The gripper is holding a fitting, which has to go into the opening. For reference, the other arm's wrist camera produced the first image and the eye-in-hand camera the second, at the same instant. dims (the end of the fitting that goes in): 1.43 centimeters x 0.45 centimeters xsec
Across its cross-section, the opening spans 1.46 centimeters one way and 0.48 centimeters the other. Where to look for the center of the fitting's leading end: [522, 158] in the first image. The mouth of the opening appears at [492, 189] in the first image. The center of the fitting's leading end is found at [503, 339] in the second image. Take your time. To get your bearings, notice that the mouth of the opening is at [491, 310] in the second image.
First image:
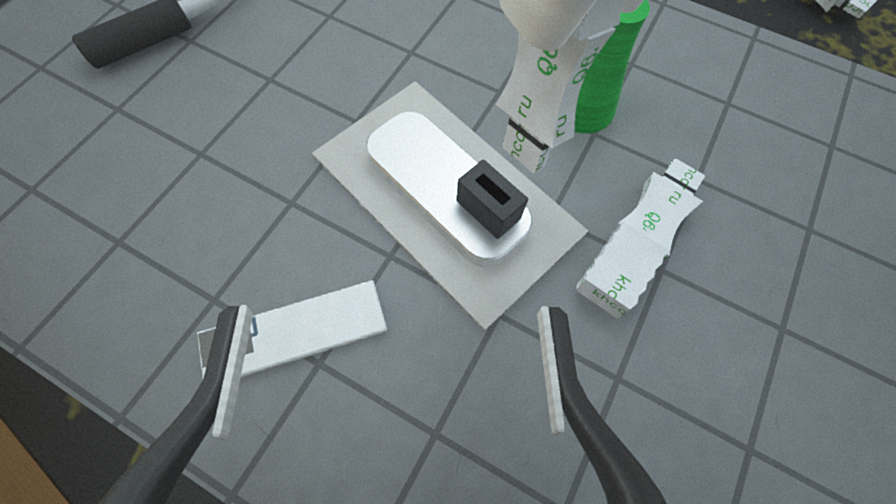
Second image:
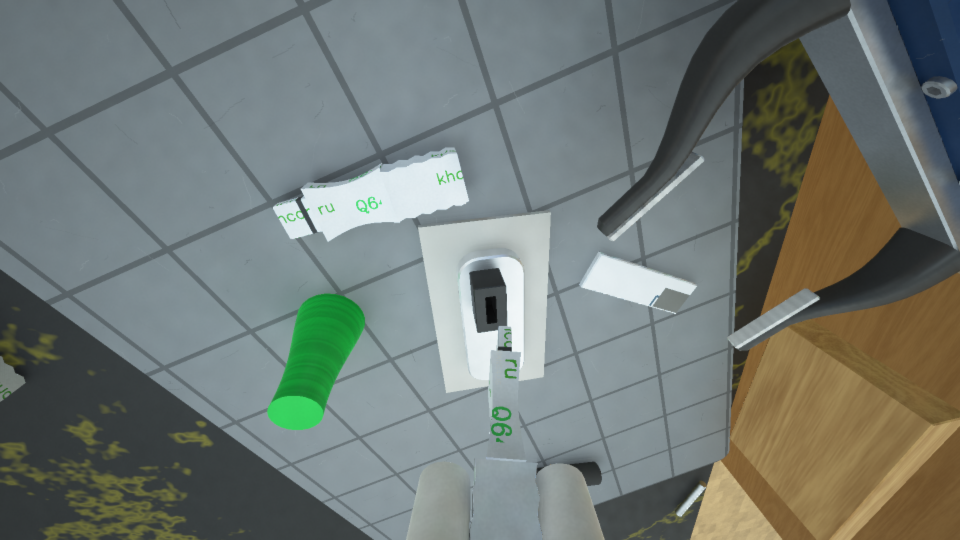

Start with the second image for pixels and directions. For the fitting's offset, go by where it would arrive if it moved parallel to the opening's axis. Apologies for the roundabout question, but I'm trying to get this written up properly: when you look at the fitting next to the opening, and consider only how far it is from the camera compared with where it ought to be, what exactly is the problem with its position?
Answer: It's too close to the camera
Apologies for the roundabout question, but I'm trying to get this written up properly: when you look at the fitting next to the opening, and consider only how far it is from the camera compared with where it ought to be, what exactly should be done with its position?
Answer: Move it farther from the camera
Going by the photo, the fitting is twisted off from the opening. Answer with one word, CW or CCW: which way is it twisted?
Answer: CW
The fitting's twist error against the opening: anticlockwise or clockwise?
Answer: The twist error is clockwise.
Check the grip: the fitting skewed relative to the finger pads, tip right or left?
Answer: right
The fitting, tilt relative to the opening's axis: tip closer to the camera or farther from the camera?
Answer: closer
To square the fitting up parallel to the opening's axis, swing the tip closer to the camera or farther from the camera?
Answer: farther
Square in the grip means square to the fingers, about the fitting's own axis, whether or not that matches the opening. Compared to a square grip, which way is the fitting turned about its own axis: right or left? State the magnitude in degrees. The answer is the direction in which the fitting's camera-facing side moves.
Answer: 2° right
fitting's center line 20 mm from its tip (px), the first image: [539, 101]
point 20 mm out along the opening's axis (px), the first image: [499, 157]
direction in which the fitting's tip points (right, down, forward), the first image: [-0.09, 0.59, 0.80]
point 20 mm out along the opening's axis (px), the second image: [500, 341]
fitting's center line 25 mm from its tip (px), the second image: [503, 406]
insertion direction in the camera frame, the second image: [-0.14, -0.49, 0.86]
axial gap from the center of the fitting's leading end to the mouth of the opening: 28.2 mm
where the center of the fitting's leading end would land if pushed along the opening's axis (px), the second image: [489, 294]
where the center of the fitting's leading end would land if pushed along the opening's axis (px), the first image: [509, 203]
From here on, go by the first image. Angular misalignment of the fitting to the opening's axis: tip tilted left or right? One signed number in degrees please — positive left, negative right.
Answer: 0
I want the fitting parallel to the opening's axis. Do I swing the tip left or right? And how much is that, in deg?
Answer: 0°
